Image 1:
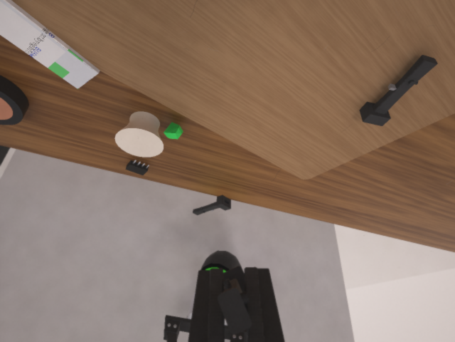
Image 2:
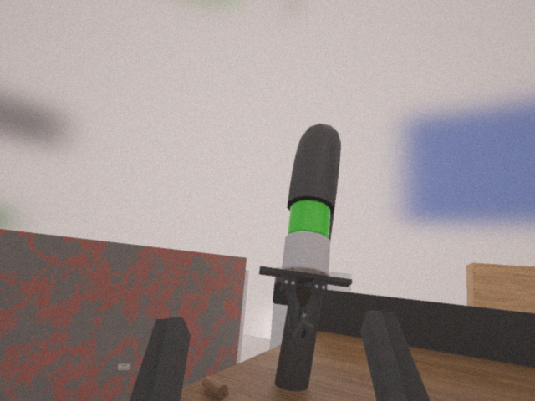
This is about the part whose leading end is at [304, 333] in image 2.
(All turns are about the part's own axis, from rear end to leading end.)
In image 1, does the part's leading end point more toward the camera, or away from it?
Away
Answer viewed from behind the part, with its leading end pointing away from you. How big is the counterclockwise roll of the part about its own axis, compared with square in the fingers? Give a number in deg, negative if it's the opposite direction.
+22
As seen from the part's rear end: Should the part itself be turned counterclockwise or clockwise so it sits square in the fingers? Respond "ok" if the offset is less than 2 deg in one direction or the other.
Clockwise
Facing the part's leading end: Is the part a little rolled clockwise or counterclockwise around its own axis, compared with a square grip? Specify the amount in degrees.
22 deg clockwise
